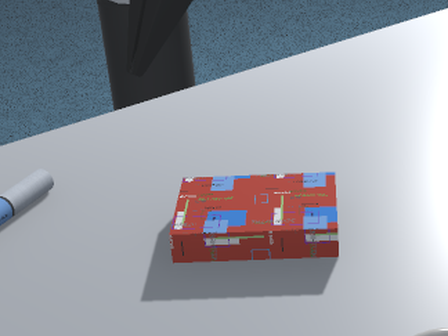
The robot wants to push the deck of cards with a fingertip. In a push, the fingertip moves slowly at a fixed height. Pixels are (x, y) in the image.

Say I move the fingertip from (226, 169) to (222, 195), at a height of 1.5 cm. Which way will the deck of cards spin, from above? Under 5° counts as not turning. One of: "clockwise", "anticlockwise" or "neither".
anticlockwise
